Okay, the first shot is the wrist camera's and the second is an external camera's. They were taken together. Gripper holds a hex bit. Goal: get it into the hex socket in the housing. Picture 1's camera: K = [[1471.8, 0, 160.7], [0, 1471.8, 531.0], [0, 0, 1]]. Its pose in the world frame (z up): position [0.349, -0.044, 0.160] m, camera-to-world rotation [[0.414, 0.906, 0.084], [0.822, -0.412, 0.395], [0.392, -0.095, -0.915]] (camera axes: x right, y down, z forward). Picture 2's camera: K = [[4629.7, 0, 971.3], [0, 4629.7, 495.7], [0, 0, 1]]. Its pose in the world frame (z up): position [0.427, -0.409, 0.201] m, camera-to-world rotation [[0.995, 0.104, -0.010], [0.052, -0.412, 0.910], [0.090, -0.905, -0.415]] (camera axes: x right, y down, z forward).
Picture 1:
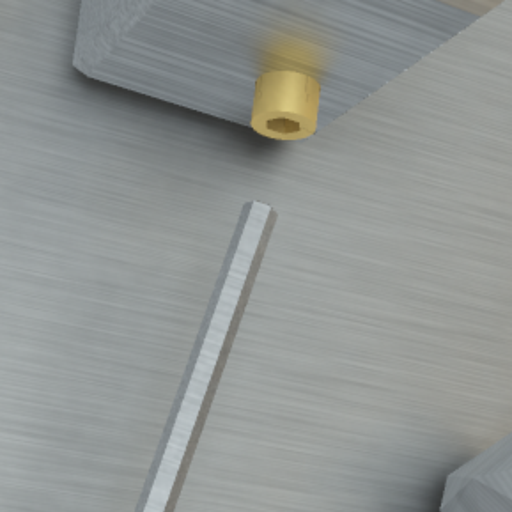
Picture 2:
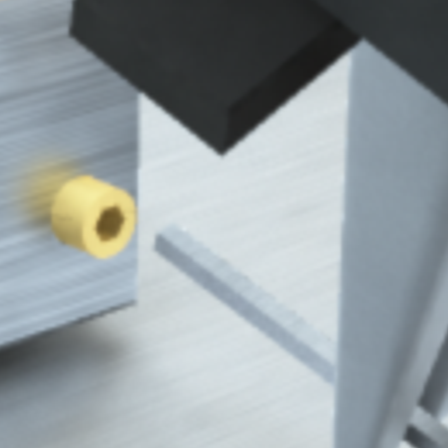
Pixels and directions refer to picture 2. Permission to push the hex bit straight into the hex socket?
Not yet. Tilt the hex bit's back end 10 deg toward the top of the picture and 7 deg to the far side, pivoting on its tip. Turn it 22 deg clockwise, as seen from its back end. Move the hex bit 1 mm toward the bottom of the picture and 4 mm to the far side. Then guide it straight in.
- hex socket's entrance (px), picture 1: [283, 125]
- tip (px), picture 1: [261, 207]
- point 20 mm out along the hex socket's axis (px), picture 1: [264, 285]
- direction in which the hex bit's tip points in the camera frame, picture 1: [0.33, -0.93, 0.14]
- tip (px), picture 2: [167, 239]
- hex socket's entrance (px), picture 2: [109, 223]
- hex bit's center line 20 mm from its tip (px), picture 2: [271, 317]
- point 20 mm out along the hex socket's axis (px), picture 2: [239, 277]
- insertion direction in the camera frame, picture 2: [-0.79, -0.32, 0.52]
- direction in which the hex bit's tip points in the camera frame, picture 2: [-0.65, -0.44, 0.62]
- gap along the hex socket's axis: 12 mm
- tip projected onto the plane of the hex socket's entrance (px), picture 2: [91, 207]
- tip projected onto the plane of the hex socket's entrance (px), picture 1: [273, 111]

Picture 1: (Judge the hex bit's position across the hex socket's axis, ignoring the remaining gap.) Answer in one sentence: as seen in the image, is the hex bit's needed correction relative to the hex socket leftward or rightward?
Its needed correction is rightward.

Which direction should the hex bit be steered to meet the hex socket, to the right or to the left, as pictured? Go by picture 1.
It should be steered to the right.
